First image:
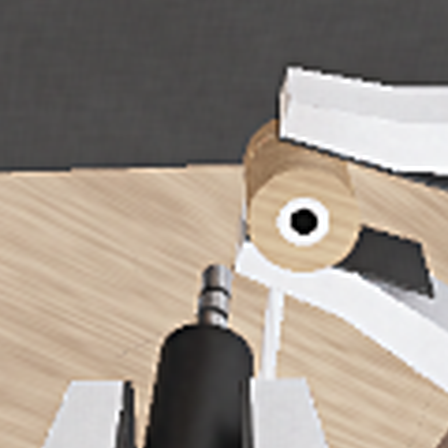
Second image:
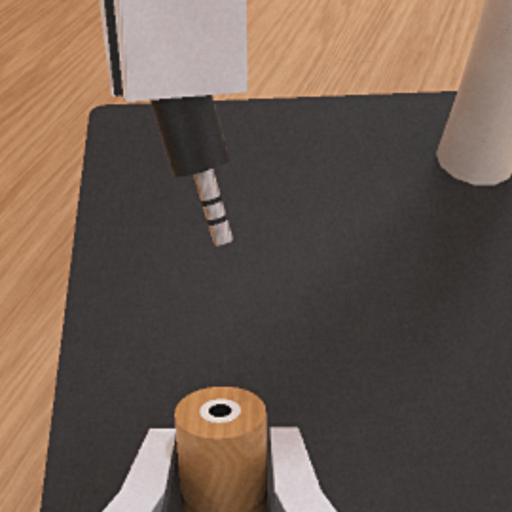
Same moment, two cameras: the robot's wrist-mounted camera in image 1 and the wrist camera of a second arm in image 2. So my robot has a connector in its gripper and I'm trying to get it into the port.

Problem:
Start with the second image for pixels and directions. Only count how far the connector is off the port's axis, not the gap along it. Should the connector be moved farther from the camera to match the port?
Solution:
No
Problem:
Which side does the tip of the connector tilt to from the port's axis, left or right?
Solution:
Right
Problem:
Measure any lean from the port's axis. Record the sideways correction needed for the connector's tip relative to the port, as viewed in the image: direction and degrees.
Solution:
Left, 13.4°
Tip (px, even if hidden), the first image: (217, 273)
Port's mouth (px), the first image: (303, 221)
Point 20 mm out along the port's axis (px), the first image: (314, 290)
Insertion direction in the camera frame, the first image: [0.06, -0.27, 0.96]
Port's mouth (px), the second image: (220, 410)
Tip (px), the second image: (224, 244)
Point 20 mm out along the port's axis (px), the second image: (214, 301)
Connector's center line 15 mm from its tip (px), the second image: (200, 162)
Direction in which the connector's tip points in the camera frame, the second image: [0.28, 0.92, 0.28]
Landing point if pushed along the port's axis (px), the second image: (229, 372)
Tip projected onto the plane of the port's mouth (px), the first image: (218, 187)
